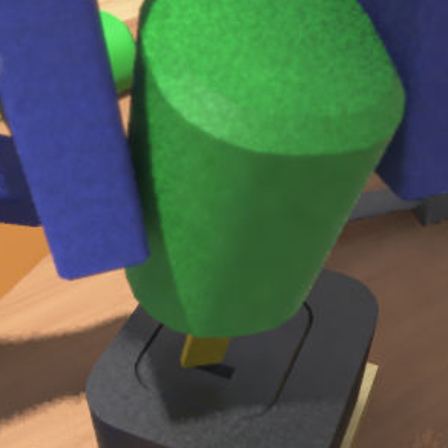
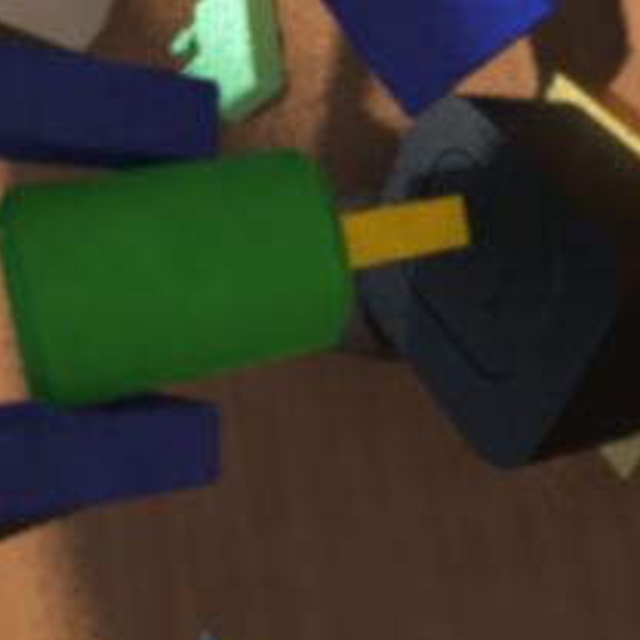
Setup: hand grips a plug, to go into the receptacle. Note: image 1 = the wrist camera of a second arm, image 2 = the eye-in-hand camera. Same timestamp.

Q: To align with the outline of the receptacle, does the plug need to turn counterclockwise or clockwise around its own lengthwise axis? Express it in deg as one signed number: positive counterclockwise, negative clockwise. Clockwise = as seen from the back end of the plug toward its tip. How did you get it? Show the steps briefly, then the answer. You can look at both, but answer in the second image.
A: Across its tip, its midline runs from (439, 197) to (447, 243)
Matched to the receptacle, that would run from (446, 202) to (440, 238)
So it's rolled about 38° counterclockwise
So: -38
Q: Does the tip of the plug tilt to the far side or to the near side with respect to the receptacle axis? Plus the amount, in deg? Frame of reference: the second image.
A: near side, 14°
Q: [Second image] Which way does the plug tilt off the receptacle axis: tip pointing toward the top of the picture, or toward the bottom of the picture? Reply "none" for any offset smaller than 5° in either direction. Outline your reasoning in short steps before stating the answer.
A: Tip at (443, 220)
50 mm back along its center line: (53, 296)
If it were straight, that would be at (63, 235)
The difference has a component of 59.7 px toward the bottom of the picture
At about 9.21 px/mm, that's 59.7 / 9.21 = 6.5 mm
Its back end leans asin(6.5 / 50) = 7° that way, so its tip points toward the top of the picture
So: up
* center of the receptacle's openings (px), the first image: (227, 340)
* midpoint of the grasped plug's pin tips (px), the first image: (191, 327)
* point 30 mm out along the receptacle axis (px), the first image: (228, 193)
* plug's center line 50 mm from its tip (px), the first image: (268, 72)
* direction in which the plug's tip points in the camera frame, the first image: [-0.21, 0.50, 0.84]
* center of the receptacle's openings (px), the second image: (473, 262)
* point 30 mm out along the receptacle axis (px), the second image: (281, 277)
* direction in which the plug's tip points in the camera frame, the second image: [0.90, -0.20, 0.39]
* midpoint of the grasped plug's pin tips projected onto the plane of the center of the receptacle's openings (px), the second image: (470, 219)
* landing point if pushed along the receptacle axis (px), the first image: (192, 347)
